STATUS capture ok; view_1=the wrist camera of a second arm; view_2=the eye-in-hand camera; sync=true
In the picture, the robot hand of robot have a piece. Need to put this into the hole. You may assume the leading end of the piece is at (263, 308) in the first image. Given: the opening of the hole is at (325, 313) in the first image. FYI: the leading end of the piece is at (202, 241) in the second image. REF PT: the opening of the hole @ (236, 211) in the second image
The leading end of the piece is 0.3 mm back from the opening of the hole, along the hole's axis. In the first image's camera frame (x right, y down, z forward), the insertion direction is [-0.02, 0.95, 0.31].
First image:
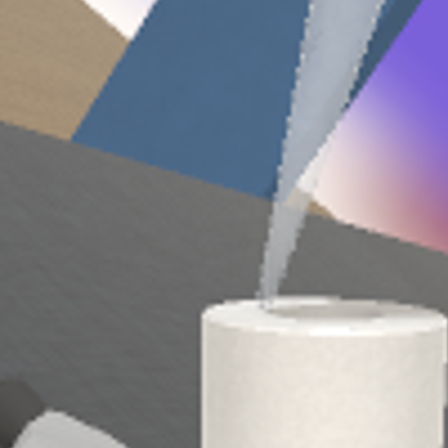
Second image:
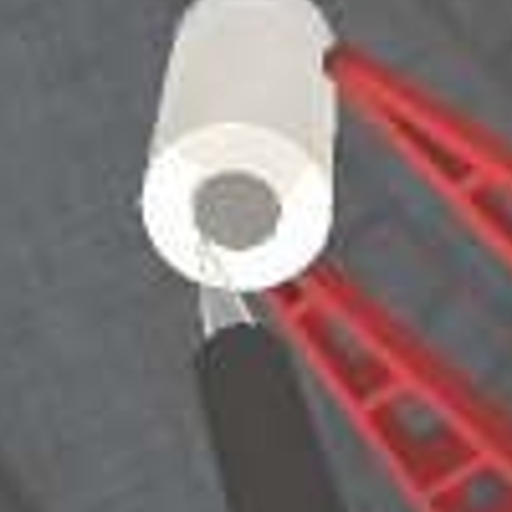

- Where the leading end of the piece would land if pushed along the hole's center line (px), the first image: (263, 311)
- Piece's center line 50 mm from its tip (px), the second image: (263, 436)
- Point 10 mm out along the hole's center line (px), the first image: (328, 204)
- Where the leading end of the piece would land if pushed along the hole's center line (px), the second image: (202, 240)
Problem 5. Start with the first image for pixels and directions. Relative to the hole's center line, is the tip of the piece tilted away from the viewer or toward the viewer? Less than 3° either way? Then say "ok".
ok
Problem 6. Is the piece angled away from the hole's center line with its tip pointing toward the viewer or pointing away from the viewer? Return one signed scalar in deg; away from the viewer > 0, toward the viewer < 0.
2
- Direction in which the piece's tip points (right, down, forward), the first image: [-0.27, 0.90, 0.33]
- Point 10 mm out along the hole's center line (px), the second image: (230, 254)
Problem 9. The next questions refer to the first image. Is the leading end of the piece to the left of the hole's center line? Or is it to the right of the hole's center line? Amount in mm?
Left, 6.0 mm
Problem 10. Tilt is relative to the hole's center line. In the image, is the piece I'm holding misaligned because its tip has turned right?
No
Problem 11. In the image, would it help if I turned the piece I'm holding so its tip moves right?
Yes
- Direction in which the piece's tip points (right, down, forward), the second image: [-0.17, -0.53, 0.83]
